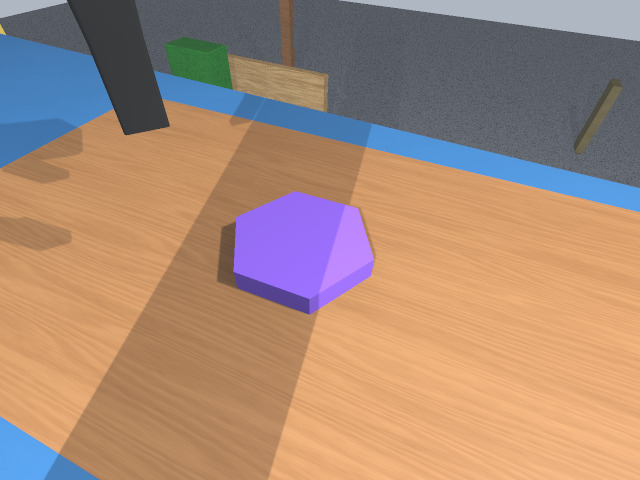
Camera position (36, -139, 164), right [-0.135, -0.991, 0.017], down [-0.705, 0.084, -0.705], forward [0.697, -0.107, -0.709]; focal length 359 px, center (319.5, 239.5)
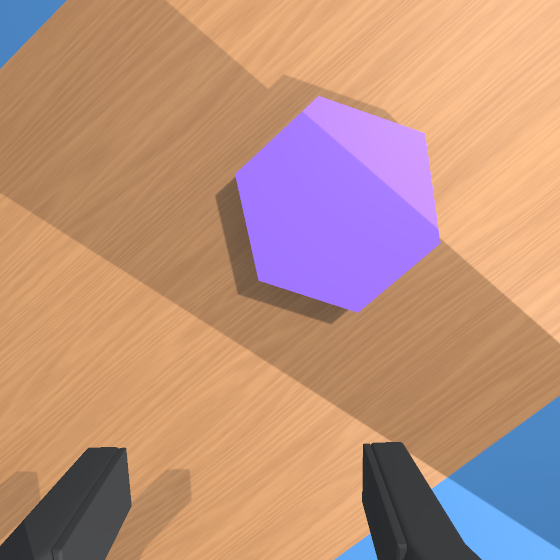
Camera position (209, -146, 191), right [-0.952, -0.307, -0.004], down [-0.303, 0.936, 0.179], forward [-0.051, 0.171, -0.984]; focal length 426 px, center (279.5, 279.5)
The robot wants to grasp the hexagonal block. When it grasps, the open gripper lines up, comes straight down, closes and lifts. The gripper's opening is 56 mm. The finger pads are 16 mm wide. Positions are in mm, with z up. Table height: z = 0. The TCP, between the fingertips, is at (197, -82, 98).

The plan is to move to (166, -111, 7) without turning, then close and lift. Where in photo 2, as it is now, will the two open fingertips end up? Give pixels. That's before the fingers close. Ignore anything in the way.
(287, 311) and (413, 308)

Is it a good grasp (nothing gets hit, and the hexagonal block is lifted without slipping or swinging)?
No

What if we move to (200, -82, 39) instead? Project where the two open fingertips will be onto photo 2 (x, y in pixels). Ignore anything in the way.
(178, 375) and (326, 372)

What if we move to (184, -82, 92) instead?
(188, 474) and (406, 470)
